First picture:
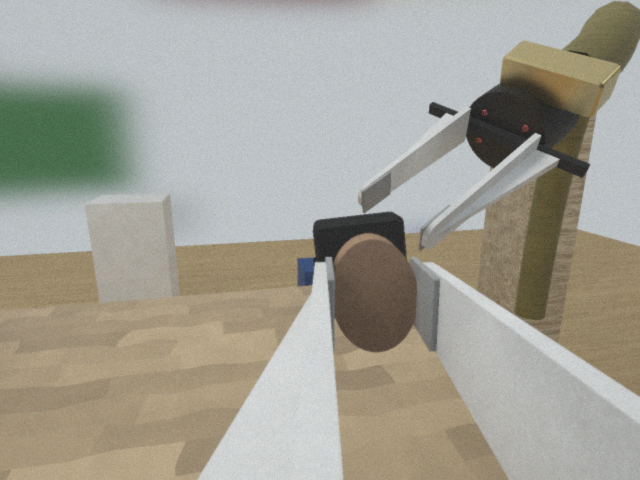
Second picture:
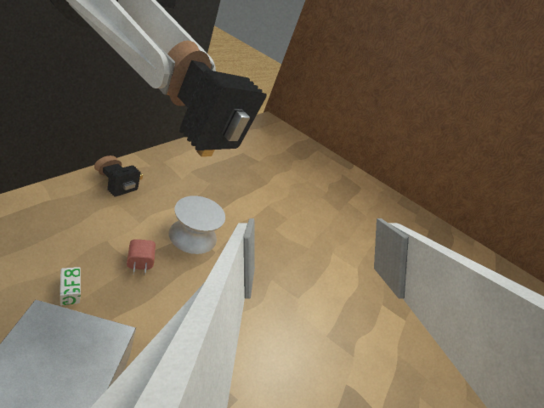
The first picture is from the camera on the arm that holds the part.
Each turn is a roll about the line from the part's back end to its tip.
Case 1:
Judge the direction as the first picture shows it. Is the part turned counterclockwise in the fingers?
Yes
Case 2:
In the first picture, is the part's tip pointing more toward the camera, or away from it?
Away
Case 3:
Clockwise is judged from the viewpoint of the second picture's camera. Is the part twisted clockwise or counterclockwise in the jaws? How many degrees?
Clockwise, 7°
